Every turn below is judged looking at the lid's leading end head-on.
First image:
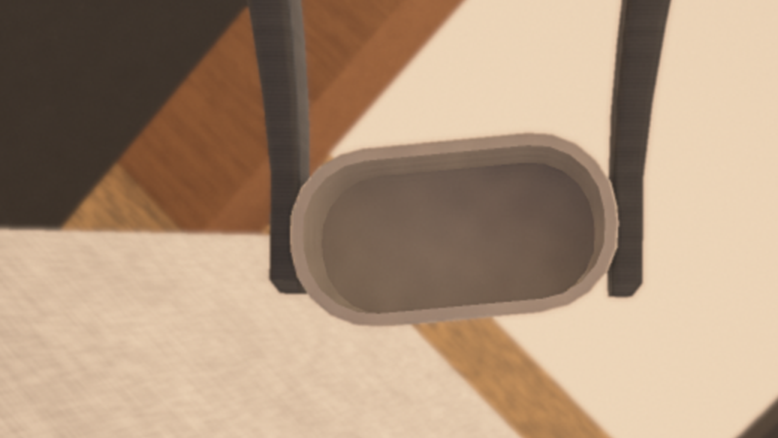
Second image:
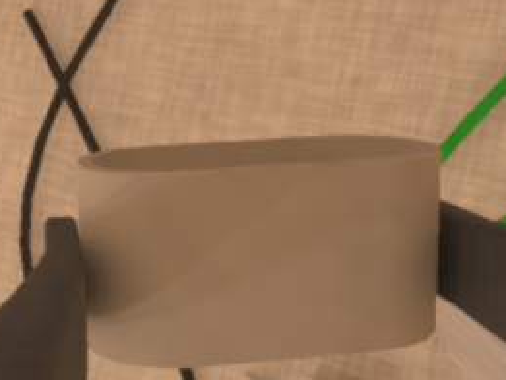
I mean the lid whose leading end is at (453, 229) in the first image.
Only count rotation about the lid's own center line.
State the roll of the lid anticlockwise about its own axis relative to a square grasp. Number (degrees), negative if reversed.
5.8
